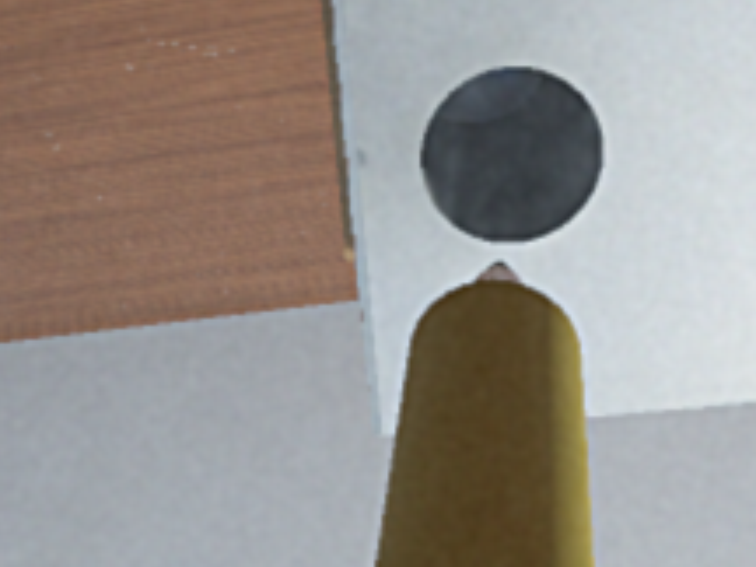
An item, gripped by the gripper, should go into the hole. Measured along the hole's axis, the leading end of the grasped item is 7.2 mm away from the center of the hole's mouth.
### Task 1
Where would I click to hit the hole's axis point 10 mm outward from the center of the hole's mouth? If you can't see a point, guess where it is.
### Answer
(524, 190)

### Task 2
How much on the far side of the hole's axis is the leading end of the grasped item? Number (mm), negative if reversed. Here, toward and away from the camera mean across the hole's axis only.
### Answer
9

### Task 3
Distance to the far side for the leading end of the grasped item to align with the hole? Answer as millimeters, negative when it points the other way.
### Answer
-9

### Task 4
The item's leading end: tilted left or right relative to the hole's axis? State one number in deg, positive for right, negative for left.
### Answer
7

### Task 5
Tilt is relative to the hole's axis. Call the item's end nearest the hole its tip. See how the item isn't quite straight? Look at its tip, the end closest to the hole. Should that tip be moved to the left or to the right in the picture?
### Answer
Left

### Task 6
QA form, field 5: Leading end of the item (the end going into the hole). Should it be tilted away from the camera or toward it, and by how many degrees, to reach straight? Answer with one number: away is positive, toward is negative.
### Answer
-3°

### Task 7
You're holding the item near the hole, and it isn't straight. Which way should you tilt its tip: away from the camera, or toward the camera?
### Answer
toward

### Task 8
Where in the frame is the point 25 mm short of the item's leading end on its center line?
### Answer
(494, 367)

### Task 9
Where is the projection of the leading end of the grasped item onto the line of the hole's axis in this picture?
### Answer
(521, 181)

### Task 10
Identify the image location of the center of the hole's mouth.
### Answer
(512, 158)

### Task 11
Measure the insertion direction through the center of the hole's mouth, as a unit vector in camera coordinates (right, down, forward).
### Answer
[-0.13, -0.54, 0.83]

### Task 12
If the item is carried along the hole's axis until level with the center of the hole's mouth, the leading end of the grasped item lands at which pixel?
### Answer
(492, 242)

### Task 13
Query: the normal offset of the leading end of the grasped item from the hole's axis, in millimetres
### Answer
11
